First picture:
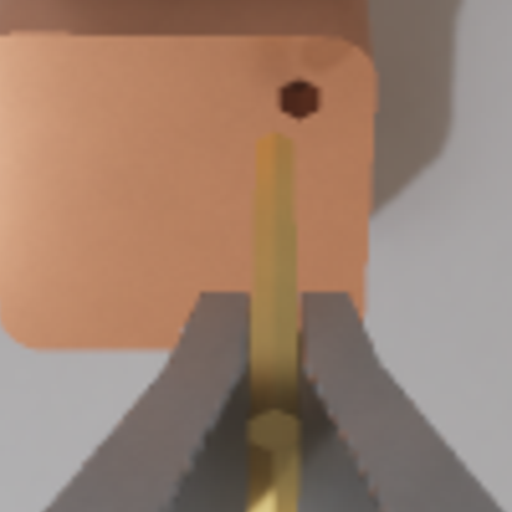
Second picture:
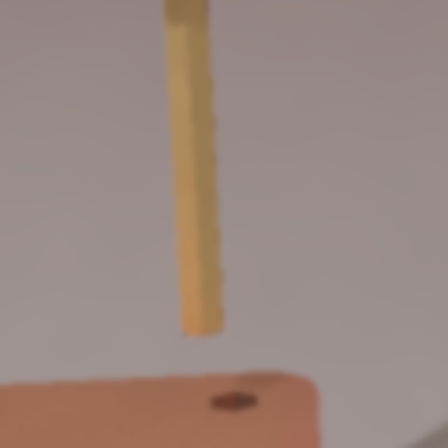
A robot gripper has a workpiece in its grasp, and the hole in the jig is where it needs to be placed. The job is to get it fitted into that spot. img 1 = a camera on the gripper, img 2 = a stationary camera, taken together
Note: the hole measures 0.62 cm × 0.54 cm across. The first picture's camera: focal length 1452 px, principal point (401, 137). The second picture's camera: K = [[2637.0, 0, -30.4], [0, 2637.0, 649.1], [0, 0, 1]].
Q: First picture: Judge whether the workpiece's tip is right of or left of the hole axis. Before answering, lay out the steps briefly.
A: Leading end at (275, 147), hole at (299, 99)
Gap along the axis ≈ 9.2 mm
Pushed straight in, it lands at (275, 106)
Its miss has a component of 24.3 px left
Scale that way ≈ 7.99 px/mm
Offset = 24.3 / 7.99 = 3.0 mm
=> left

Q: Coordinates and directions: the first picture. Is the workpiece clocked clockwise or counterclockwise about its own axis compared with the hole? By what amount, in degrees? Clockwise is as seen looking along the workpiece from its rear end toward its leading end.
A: Can't tell exactly from this view: somewhere between 9° clockwise and 25° counterclockwise. A closer look or another angle would help.

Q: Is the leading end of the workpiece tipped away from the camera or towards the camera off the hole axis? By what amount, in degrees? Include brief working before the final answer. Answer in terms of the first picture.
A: If it were straight, the workpiece would be seen about 35° from end-on
It's seen about 35° from end-on
Its rear end leans 35 - 35 = 0°
=> 0°

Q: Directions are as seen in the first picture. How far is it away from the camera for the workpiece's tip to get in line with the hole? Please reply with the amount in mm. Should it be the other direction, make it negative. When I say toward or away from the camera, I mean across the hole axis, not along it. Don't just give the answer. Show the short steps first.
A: The first picture: leading end at (275, 147), hole at (299, 99)
The second picture: leading end at (203, 330), hole at (233, 401)
Let g be the gap along the axis, d the offset away from the first picture's camera, and s the offset to the right in the first picture
s ≈ -3.0 mm
In the first picture it looks 5.8 mm out along the axis: 0.55 g + 0.84 d + 0.01 s = 5.8
In the second picture it looks 8.2 mm out along the axis: 0.93 g - 0.37 d = 8.2
Solving: g = 9.2 mm, d = 0.9 mm
=> -0.9
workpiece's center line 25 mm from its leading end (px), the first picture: (274, 282)
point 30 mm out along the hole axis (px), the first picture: (302, 250)
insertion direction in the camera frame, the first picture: [-0.07, -0.57, 0.82]
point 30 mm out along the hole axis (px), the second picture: (221, 144)
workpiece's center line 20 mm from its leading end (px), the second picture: (194, 156)
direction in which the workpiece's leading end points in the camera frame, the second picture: [0.09, 0.89, 0.45]
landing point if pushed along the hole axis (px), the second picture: (207, 406)

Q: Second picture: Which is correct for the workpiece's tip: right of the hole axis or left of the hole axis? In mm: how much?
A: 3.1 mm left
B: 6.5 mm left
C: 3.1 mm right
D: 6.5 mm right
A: A
